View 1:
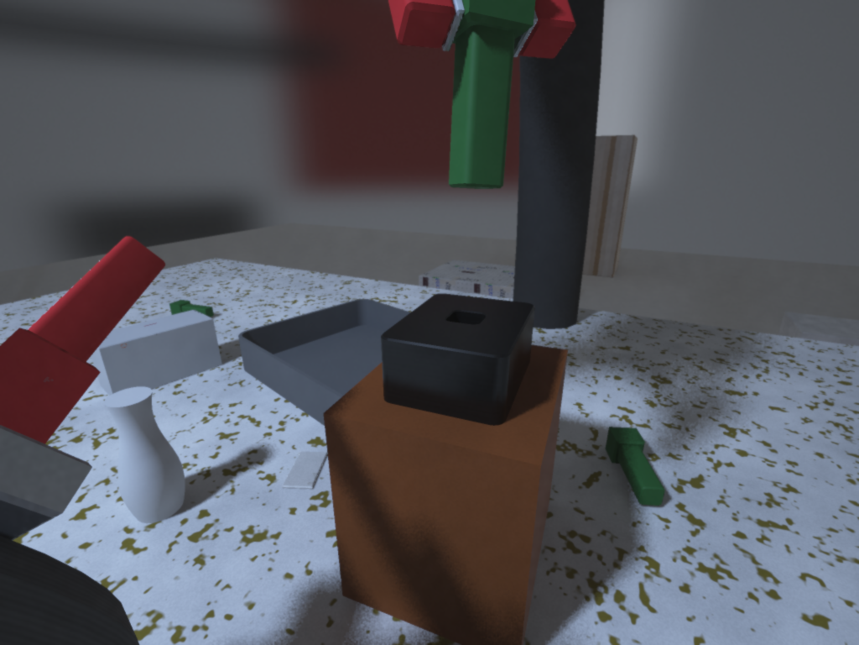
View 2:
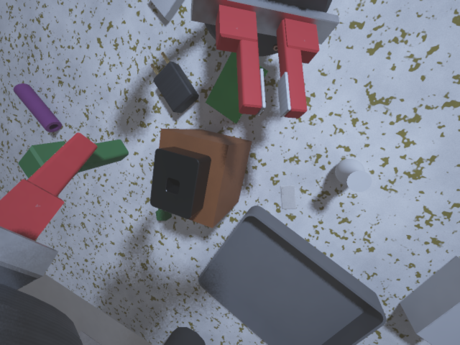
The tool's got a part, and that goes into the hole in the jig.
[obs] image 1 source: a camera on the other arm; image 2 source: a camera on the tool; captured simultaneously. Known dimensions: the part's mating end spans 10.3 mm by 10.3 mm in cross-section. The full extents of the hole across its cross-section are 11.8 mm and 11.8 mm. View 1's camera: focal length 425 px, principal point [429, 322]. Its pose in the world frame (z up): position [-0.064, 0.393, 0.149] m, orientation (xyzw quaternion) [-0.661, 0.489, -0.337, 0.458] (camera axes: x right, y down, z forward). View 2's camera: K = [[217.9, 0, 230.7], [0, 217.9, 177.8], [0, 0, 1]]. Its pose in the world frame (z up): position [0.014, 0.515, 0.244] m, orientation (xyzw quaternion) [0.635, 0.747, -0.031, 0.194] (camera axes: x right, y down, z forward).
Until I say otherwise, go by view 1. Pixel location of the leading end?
[475, 187]

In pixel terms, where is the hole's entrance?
[465, 316]

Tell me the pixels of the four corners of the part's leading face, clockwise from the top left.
[449, 187], [465, 186], [502, 188], [483, 189]

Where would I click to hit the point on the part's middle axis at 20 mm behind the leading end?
[481, 92]

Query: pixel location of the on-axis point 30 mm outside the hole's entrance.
[468, 226]

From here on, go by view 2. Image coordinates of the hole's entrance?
[172, 186]

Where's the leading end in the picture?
[120, 150]

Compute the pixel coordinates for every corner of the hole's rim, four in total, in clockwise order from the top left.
[167, 177], [179, 181], [177, 195], [165, 191]

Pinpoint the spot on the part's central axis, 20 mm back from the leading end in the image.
[89, 157]

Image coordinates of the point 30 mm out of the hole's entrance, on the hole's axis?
[146, 196]

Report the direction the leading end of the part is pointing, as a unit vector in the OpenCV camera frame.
[0.35, -0.30, 0.89]

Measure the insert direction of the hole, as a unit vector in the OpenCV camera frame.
[0.33, -0.20, 0.92]

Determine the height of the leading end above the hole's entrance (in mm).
43.5

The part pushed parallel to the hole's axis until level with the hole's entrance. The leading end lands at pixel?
[165, 145]

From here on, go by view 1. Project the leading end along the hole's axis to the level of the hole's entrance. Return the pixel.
[469, 357]

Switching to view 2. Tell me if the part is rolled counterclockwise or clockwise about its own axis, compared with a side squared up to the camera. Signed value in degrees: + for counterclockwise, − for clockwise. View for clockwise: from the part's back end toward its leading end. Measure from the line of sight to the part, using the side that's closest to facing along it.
19

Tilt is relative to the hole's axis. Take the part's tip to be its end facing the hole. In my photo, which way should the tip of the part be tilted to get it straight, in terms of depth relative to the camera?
Away from the camera

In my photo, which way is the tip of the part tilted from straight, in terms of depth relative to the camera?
Toward the camera
